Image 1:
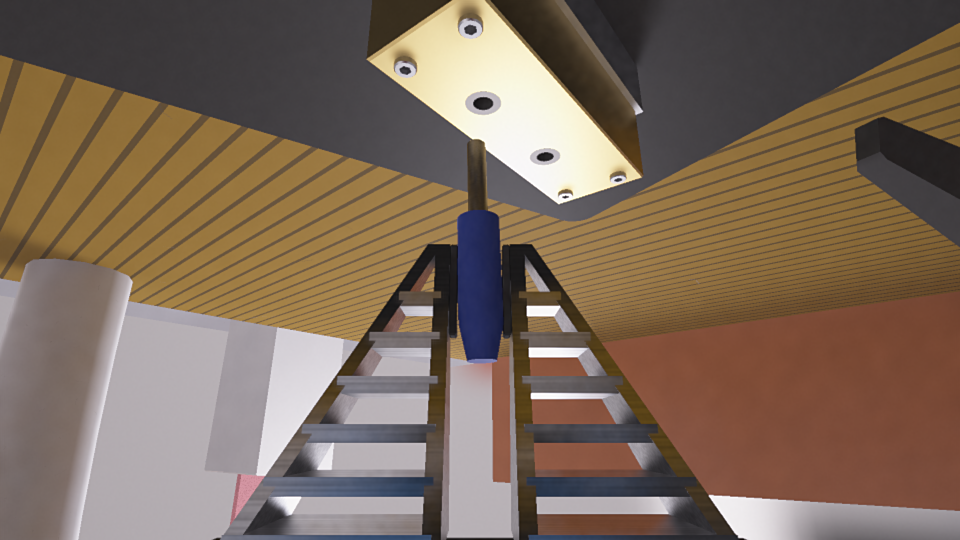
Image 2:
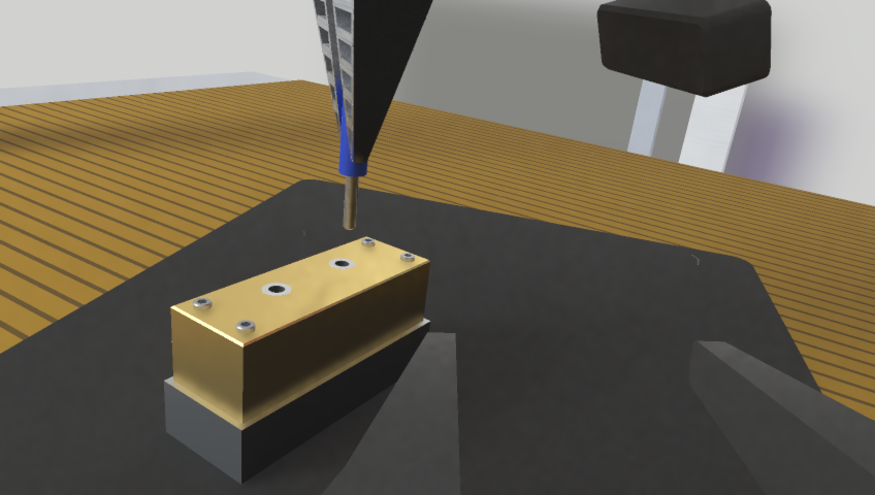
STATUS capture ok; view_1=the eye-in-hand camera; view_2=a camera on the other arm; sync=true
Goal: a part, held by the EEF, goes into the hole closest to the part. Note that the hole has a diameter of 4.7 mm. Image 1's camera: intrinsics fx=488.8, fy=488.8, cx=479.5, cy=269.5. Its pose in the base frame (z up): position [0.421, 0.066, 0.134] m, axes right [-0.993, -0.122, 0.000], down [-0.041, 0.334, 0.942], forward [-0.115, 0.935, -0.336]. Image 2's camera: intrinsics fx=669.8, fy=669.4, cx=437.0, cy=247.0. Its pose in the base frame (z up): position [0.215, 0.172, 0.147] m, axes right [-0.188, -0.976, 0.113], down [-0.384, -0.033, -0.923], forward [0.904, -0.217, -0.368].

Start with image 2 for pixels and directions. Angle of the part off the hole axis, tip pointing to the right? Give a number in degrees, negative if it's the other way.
0

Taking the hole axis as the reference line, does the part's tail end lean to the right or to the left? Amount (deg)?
0°

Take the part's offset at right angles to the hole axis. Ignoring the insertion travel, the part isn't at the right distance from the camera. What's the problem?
It's too far from the camera.

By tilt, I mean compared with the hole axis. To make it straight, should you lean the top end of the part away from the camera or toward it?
away

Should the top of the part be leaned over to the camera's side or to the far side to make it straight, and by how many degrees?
To the far side, 2 degrees.

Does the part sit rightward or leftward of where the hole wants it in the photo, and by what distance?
Rightward, 1 mm
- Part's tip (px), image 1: [476, 142]
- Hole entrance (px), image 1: [483, 103]
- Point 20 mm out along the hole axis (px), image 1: [483, 182]
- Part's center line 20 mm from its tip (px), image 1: [478, 228]
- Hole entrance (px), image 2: [342, 263]
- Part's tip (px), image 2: [349, 228]
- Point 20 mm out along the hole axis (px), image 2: [346, 203]
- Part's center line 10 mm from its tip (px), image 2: [351, 197]
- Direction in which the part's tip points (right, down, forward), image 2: [-0.11, 0.91, 0.39]
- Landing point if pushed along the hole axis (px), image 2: [346, 261]
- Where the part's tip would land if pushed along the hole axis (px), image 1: [476, 98]
